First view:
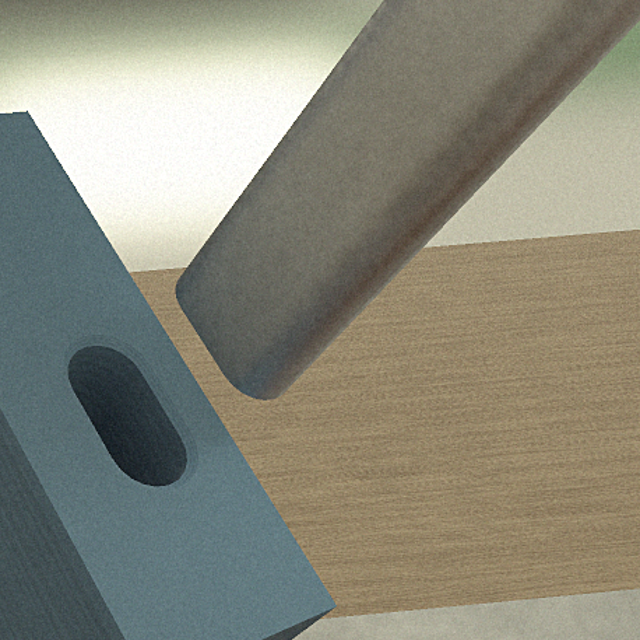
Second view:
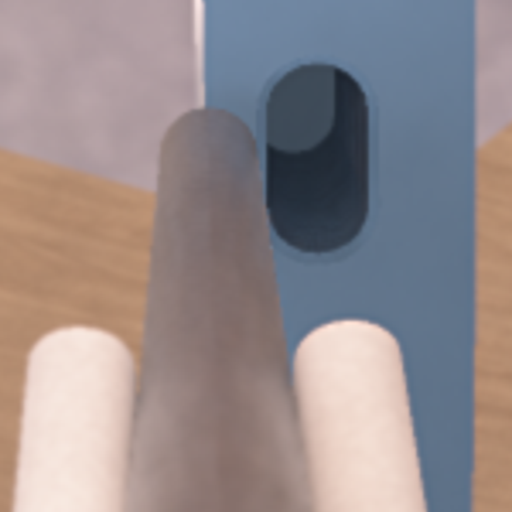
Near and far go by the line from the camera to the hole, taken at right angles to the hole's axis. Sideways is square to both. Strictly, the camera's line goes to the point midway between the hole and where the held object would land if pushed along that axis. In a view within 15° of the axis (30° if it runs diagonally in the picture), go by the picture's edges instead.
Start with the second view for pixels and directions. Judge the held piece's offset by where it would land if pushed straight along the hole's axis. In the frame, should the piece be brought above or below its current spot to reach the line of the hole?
Above

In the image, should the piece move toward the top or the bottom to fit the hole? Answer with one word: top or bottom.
top

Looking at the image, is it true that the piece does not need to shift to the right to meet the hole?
No

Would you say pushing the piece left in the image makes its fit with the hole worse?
Yes

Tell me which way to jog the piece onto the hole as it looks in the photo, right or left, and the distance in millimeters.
Right, 11 millimeters
